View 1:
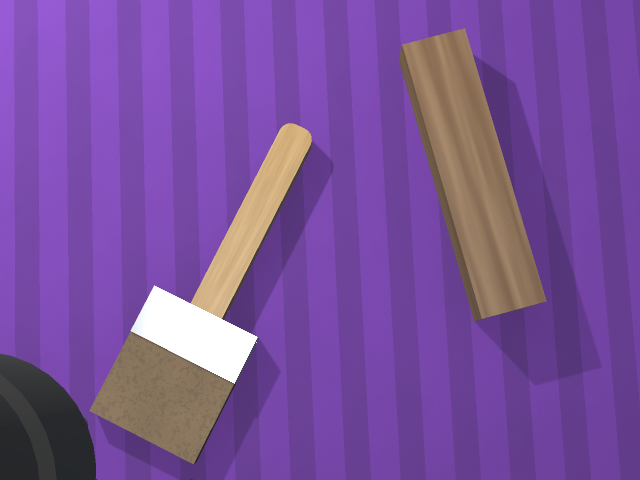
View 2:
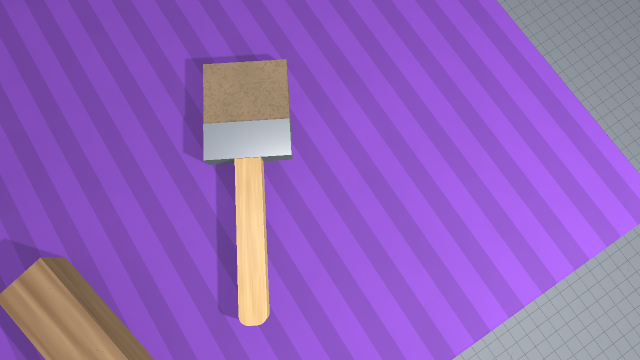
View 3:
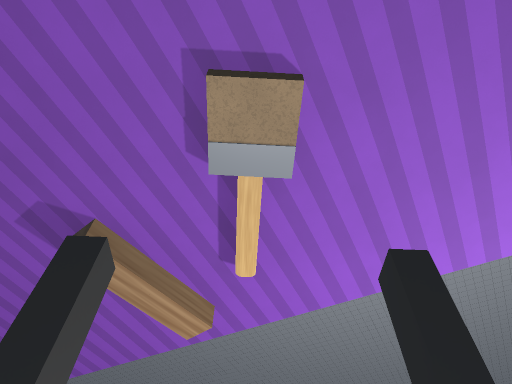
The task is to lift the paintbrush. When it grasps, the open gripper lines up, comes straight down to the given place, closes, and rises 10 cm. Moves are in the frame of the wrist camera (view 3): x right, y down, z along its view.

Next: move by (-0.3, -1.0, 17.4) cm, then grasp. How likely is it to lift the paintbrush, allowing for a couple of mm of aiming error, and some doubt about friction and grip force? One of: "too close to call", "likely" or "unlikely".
likely

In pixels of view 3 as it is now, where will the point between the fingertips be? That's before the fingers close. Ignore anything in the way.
(248, 205)
